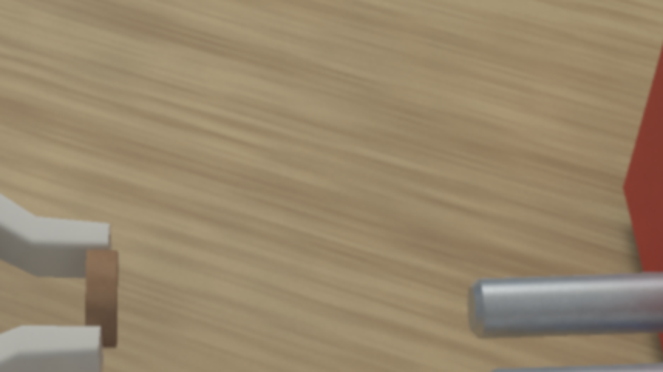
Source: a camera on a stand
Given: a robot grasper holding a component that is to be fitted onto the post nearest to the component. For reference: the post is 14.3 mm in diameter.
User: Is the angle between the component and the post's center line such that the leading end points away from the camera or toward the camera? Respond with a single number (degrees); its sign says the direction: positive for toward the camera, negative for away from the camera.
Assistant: 0.5

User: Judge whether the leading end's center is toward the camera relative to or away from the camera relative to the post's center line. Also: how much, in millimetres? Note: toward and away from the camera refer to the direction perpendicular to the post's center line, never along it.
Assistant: Away, 2.5 mm

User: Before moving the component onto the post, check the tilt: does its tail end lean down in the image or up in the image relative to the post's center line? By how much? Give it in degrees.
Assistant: Up, 2.5 degrees

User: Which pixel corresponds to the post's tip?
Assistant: [471, 308]

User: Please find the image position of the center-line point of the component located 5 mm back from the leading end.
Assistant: [96, 299]

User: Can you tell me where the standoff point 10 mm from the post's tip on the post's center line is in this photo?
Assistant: [428, 310]

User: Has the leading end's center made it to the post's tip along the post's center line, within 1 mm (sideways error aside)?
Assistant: No

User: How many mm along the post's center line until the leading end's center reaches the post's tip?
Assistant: 82.9 mm

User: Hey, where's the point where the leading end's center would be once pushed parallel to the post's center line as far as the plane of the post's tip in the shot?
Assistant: [468, 287]
